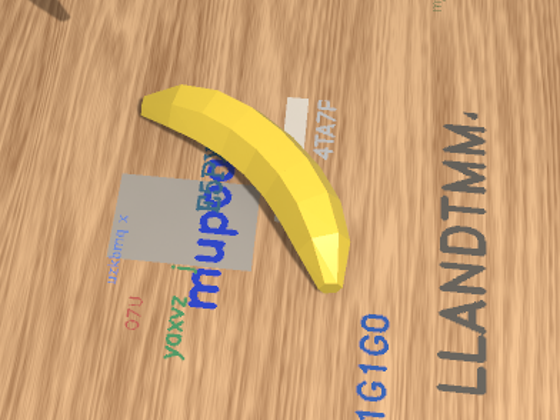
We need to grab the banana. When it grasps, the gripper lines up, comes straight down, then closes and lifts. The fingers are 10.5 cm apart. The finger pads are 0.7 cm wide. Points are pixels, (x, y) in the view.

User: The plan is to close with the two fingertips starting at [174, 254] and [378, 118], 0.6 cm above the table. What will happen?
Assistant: It's held firmly, and lifts cleanly.
